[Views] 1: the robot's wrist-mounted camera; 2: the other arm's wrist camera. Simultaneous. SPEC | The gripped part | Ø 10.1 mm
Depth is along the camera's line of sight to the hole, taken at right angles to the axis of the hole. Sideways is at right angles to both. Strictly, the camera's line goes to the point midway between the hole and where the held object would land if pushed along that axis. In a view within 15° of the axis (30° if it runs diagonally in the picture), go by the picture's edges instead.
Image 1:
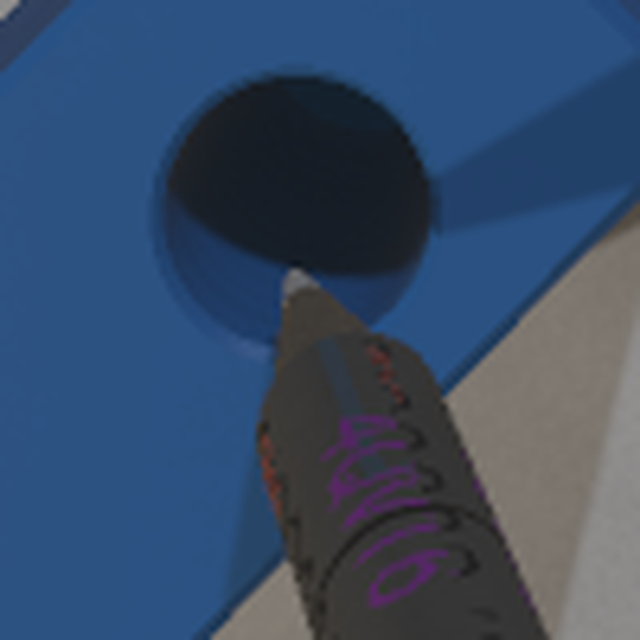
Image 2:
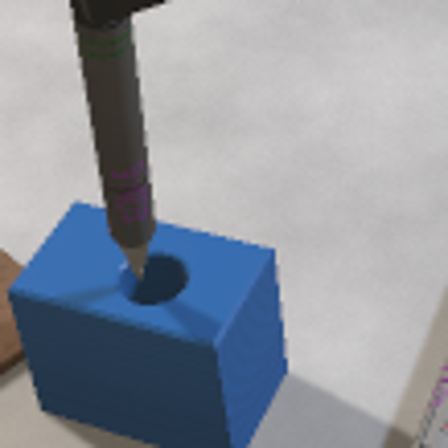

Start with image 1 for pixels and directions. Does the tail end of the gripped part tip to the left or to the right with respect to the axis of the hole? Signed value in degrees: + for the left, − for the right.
-15
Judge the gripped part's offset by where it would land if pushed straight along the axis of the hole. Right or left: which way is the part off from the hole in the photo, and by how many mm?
Right, 1.2 mm
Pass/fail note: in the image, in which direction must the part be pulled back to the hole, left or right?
Left
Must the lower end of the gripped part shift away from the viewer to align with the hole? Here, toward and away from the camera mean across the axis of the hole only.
no
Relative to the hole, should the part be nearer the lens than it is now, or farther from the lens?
Nearer
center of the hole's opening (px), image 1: (295, 216)
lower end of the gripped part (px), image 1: (295, 277)
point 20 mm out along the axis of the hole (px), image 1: (246, 344)
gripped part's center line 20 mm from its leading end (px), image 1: (345, 415)
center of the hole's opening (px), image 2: (152, 277)
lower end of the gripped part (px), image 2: (139, 277)
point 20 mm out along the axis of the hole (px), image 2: (140, 213)
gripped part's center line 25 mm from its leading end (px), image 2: (131, 219)
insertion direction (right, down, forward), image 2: [0.10, 0.77, 0.63]
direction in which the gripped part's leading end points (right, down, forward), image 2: [0.02, 0.58, 0.81]
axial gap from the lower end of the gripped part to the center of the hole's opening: 1.5 mm
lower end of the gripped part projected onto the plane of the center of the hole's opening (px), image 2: (140, 282)
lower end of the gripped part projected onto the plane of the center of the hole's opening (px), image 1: (298, 268)
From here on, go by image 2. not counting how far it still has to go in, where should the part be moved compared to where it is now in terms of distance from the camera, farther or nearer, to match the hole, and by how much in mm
farther, 0.7 mm
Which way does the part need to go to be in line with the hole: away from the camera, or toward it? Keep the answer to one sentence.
It needs to go away from the camera.
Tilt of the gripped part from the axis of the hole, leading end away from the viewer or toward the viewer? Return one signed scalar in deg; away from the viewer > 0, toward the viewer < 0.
+15
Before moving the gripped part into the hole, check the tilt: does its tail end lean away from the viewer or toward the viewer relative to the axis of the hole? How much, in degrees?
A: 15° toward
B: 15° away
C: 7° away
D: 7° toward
A
